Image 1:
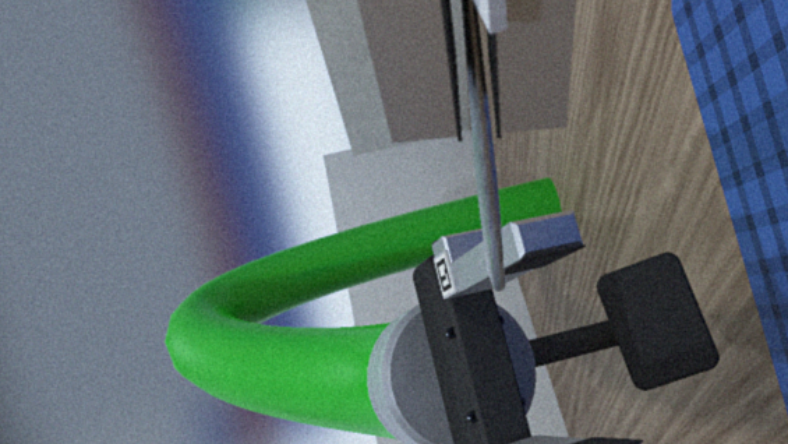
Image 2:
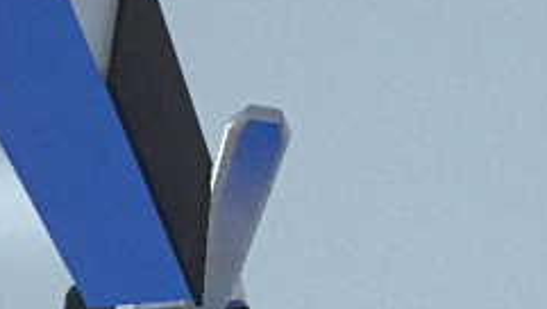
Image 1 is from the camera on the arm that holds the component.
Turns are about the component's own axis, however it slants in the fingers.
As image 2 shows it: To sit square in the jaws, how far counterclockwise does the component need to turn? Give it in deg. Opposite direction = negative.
+15

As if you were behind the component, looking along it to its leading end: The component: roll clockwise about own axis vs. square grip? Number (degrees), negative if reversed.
-15

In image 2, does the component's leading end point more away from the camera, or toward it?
toward

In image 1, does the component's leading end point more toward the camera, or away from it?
away
